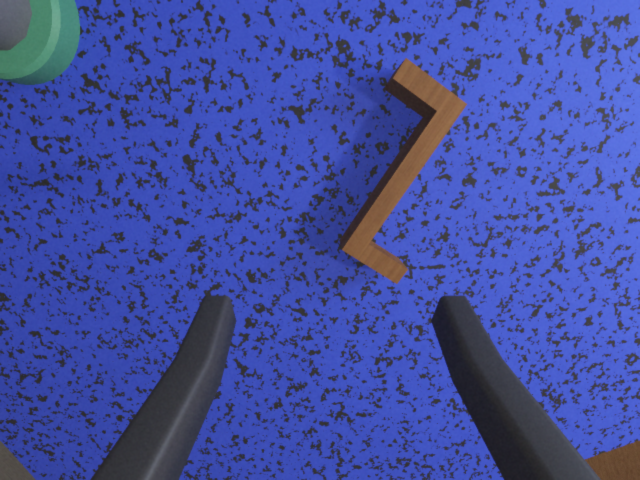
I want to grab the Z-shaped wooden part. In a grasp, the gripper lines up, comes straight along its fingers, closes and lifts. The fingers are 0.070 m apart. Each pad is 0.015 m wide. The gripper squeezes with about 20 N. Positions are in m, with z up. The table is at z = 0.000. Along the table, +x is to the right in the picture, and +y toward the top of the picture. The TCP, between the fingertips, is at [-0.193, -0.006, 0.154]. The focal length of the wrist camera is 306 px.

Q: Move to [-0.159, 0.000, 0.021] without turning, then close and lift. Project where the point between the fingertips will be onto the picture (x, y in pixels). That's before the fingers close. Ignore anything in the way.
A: [369, 222]

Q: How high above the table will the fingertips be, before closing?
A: 0.021 m

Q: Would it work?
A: Yes
